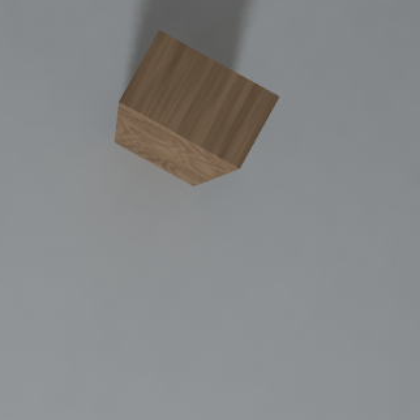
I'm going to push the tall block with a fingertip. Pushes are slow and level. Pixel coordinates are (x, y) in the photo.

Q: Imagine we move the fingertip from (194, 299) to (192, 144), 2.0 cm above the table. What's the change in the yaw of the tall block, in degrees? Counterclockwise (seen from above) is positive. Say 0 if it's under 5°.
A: 40
